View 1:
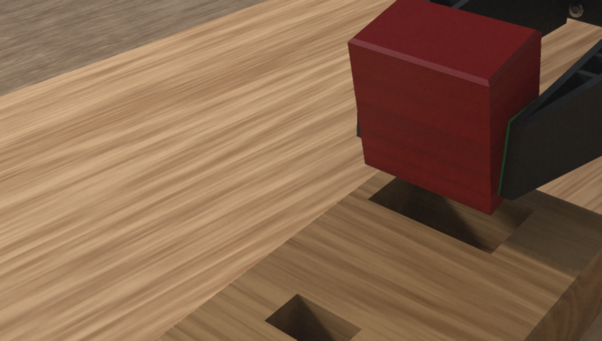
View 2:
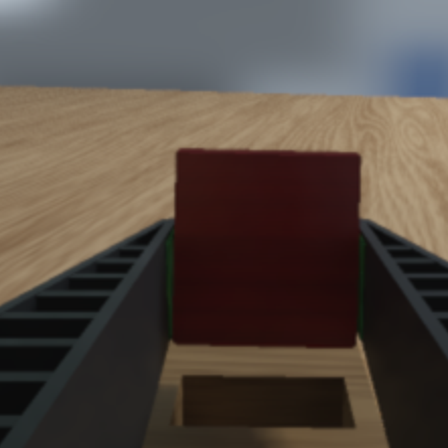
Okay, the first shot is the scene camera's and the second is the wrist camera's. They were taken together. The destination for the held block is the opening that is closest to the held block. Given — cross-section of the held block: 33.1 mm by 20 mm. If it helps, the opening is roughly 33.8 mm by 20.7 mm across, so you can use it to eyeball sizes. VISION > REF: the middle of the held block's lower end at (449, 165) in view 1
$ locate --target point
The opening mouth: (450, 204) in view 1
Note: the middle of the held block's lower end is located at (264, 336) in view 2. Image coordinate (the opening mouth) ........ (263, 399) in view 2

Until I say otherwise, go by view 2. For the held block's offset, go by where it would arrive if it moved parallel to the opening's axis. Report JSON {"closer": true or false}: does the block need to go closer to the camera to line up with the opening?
{"closer": true}

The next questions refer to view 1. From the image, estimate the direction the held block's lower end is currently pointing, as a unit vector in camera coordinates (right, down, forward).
[0.15, 0.74, 0.66]

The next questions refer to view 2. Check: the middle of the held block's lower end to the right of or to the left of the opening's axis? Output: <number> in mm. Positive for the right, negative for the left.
0

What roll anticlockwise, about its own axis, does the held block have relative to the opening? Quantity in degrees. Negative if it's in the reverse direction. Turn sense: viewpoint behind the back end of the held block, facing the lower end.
0

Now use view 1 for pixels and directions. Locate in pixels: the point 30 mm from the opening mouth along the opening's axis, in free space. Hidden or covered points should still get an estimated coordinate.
(459, 94)

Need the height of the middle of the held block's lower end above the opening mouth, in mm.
12 mm

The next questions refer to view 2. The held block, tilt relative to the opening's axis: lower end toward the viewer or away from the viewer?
toward

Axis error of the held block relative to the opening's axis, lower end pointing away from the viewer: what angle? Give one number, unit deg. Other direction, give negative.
-11

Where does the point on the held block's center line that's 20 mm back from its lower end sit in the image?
(266, 233)

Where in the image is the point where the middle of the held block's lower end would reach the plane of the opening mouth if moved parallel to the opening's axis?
(263, 395)

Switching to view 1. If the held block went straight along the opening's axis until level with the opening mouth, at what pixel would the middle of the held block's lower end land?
(445, 208)

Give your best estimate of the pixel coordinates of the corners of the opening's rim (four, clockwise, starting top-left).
(367, 199), (415, 162), (535, 210), (490, 254)

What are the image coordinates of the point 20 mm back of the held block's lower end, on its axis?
(445, 95)

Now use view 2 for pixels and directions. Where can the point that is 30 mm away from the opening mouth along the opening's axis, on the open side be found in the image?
(265, 251)
